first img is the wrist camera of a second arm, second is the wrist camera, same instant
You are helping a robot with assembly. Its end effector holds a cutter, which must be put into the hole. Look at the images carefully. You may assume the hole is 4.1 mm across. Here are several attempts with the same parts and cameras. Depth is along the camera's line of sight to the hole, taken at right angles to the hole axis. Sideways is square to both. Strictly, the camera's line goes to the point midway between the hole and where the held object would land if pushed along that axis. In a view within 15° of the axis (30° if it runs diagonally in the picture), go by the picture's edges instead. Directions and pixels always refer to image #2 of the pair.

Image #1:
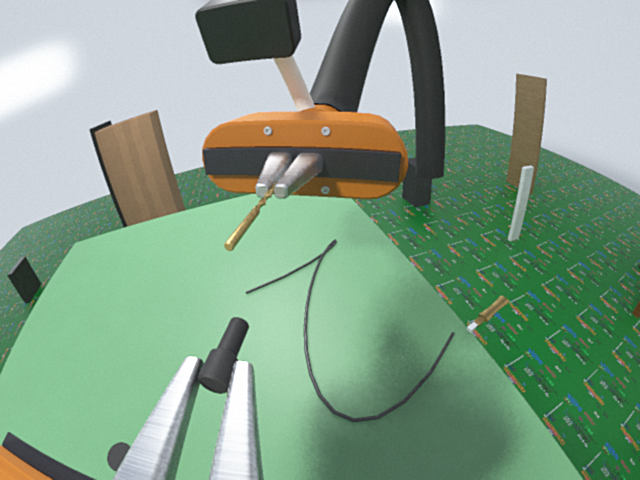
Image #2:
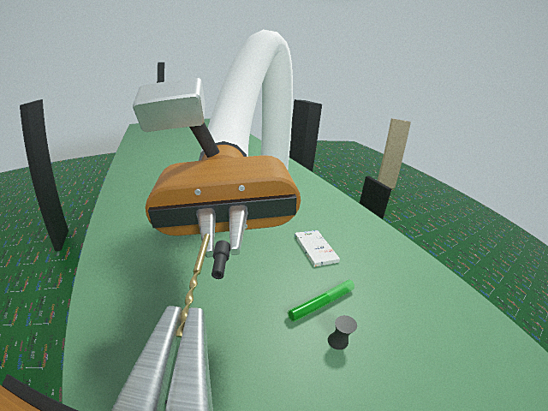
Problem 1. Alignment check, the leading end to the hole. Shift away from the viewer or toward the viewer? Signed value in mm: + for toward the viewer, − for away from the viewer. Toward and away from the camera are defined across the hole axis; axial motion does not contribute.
-29
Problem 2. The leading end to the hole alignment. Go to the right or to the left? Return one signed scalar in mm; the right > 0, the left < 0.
10
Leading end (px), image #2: (207, 235)
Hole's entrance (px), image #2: (217, 275)

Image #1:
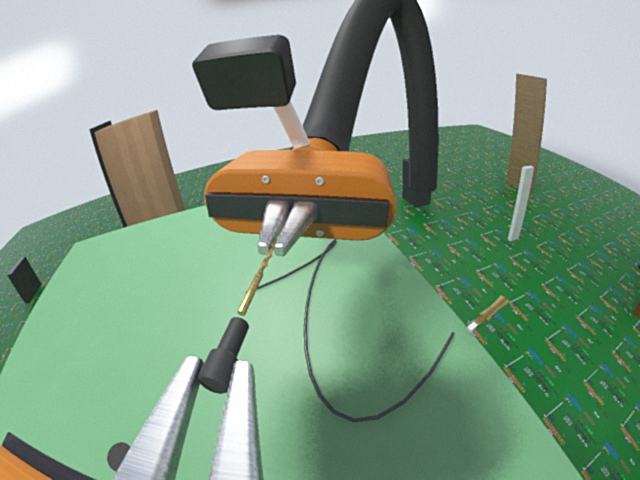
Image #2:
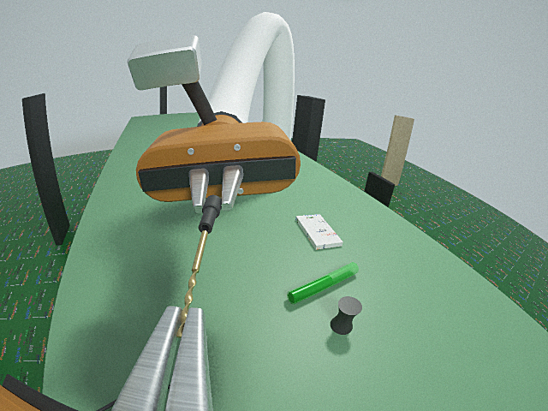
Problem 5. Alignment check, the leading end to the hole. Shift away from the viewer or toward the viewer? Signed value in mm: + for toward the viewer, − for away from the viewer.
-1
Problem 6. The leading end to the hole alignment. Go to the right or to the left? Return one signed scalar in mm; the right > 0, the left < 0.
-1
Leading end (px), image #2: (204, 232)
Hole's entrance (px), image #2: (205, 228)

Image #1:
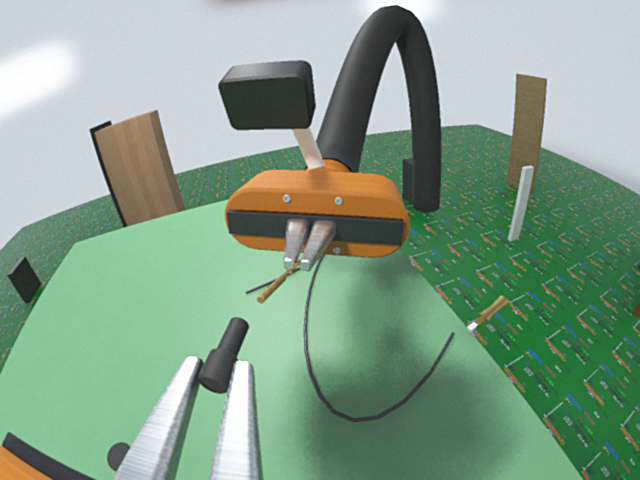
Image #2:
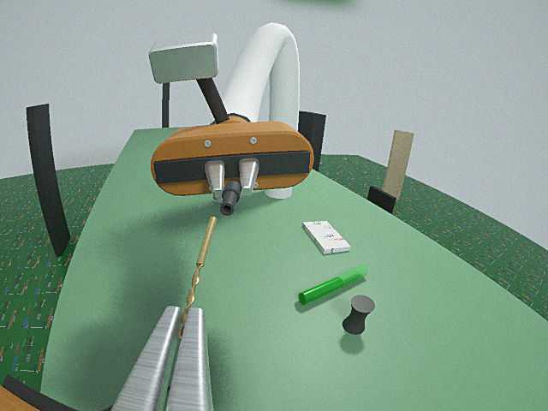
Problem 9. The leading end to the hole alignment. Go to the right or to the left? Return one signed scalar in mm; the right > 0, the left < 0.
5
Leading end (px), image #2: (213, 218)
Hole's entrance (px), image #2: (226, 209)
